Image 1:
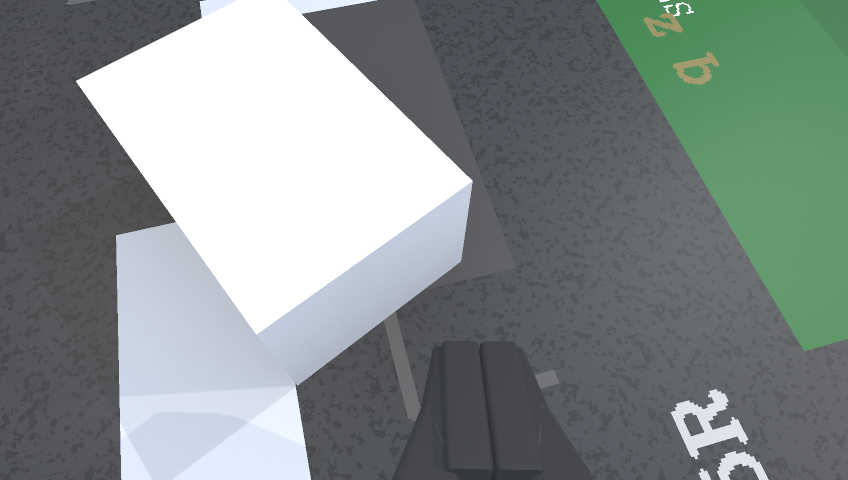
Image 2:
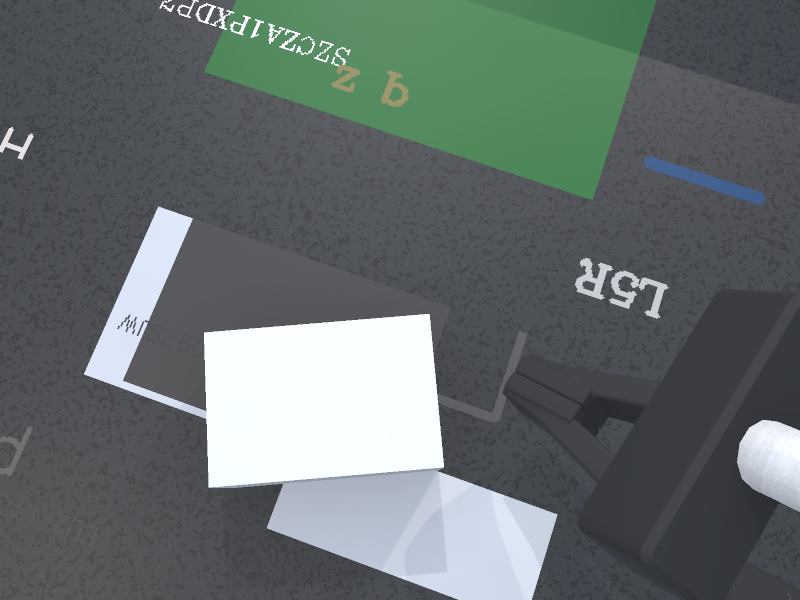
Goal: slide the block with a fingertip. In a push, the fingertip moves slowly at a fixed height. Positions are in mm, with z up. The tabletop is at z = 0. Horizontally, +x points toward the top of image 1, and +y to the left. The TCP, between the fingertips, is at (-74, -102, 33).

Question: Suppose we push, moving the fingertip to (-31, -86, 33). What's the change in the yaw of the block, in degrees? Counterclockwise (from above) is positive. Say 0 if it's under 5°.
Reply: 12
